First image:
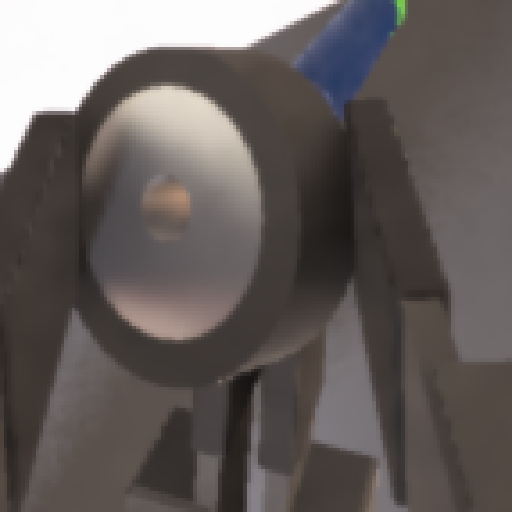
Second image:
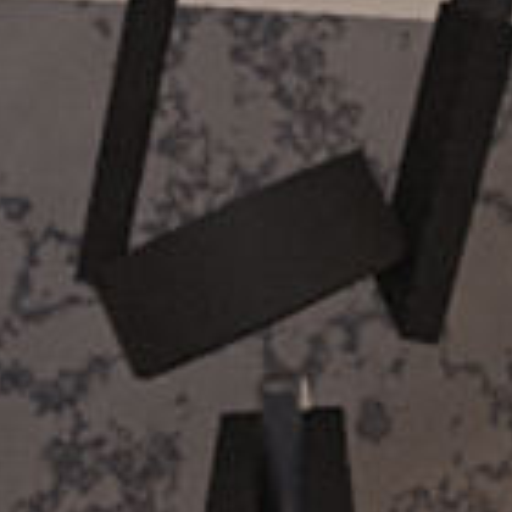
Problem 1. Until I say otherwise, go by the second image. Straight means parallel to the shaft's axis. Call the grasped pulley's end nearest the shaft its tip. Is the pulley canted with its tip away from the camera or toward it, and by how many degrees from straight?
Tip toward the camera, 12°
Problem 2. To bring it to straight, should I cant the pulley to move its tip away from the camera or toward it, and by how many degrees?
Tip away from the camera, 12°
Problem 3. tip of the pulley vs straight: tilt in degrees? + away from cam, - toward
-12°
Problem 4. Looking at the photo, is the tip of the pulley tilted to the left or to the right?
To the right.
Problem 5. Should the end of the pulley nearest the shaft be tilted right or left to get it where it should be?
left
